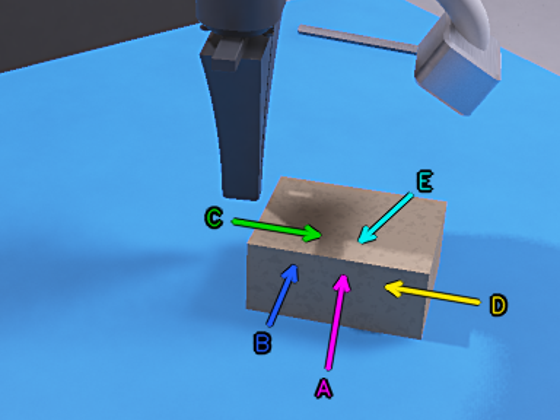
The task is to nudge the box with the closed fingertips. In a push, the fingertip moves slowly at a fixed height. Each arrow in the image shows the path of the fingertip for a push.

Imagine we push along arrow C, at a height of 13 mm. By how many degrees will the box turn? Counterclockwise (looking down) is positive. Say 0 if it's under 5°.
-12
